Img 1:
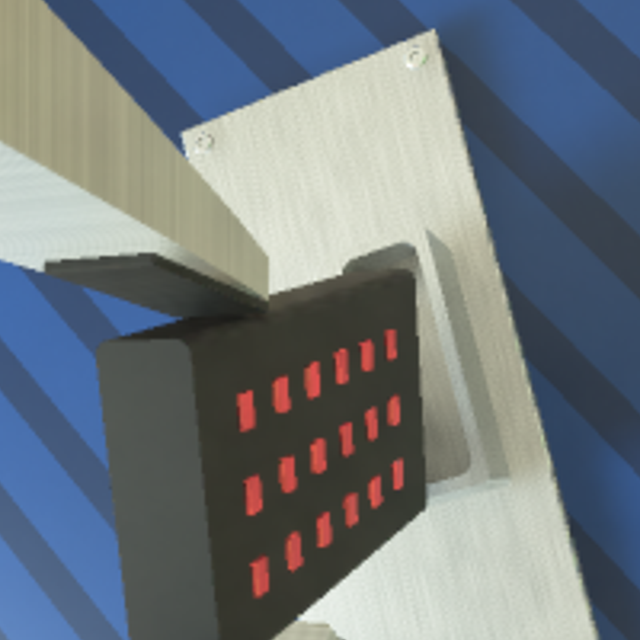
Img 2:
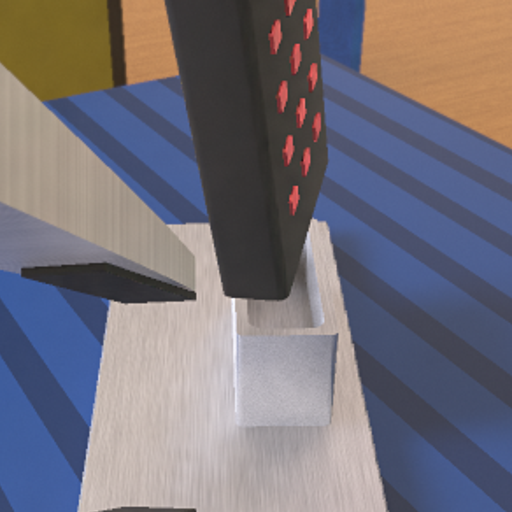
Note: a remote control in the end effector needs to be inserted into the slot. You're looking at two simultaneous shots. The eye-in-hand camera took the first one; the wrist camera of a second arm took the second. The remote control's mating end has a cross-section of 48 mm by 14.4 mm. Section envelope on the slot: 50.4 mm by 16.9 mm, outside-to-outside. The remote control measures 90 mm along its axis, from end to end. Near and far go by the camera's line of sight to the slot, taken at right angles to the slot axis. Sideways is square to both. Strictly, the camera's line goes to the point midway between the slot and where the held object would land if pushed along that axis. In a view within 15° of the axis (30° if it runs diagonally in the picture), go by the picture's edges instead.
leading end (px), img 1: x=386, y=393
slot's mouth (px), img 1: x=405, y=365
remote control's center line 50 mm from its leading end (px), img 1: x=282, y=451
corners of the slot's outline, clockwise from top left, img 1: x=338, y=263, x=413, y=237, x=475, y=471, x=396, y=493
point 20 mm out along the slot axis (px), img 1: x=378, y=354
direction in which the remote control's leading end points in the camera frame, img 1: [0.42, -0.27, 0.87]
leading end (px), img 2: x=278, y=223
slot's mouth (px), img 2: x=280, y=271
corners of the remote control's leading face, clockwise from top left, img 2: x=270, y=154, x=330, y=156, x=287, y=302, x=221, y=297
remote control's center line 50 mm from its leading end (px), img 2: x=251, y=15
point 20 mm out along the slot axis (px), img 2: x=283, y=194
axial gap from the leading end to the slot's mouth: 16.4 mm
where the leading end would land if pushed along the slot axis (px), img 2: x=276, y=287
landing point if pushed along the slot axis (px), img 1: x=407, y=400
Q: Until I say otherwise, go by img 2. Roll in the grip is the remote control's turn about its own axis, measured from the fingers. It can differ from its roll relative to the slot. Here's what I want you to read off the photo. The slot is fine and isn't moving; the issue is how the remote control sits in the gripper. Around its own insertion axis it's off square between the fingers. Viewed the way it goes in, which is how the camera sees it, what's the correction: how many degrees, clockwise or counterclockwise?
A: 2 degrees counterclockwise
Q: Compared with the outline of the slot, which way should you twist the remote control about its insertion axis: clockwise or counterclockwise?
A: Twist it counterclockwise.
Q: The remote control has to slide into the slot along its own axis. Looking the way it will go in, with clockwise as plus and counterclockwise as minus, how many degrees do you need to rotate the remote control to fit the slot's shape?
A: -16°
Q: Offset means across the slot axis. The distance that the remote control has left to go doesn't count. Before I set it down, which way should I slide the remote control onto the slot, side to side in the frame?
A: Right
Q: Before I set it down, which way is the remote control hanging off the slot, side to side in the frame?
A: Left
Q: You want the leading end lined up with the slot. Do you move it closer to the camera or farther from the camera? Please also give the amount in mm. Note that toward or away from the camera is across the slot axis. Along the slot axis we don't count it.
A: farther, 7.3 mm
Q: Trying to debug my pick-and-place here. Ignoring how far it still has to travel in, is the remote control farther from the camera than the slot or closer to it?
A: Closer
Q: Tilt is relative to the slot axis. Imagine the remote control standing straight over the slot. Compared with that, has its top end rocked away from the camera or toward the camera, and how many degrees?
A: Toward the camera, 14 degrees.
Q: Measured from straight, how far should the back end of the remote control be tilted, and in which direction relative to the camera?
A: 14°, away from the camera
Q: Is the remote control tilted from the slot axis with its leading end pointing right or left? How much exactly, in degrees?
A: right, 7°
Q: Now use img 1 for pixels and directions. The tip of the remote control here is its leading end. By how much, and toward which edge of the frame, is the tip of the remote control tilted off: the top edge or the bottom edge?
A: 16° toward the top edge
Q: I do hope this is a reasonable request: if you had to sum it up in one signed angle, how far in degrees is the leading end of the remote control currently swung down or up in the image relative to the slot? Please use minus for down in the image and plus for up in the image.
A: +16°
